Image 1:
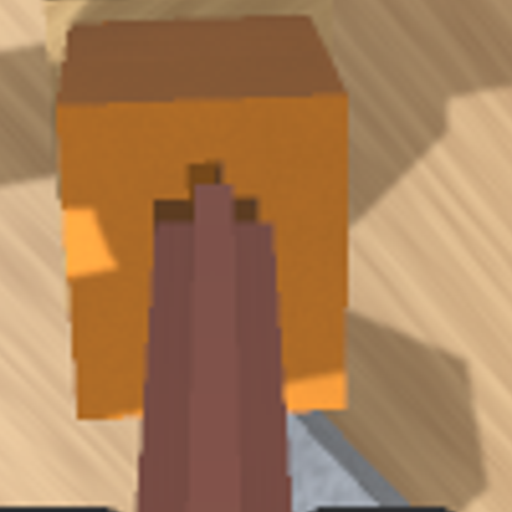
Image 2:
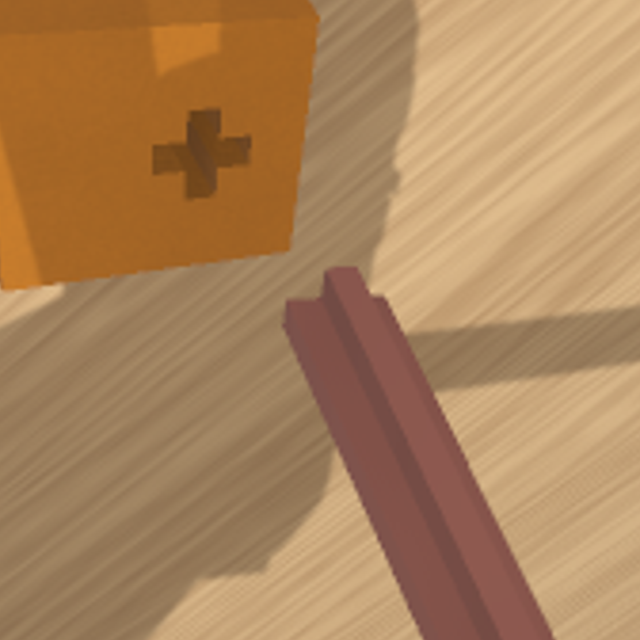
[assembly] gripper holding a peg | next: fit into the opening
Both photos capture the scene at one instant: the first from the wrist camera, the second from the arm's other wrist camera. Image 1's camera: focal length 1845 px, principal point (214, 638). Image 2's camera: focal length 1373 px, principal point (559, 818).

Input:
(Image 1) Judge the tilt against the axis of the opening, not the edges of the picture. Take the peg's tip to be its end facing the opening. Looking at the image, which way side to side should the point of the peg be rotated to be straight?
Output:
Left

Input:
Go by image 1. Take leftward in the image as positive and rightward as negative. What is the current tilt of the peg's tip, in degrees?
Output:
-3°

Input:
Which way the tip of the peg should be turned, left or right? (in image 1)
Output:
It should be turned to the left.

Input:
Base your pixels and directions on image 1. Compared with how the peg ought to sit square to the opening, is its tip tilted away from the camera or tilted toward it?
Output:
Toward it

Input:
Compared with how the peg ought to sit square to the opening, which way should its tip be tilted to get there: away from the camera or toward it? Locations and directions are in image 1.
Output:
Away from the camera

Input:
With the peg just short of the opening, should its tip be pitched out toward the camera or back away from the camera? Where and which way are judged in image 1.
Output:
Back away from the camera

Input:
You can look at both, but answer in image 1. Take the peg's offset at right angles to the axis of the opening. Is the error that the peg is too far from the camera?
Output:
No
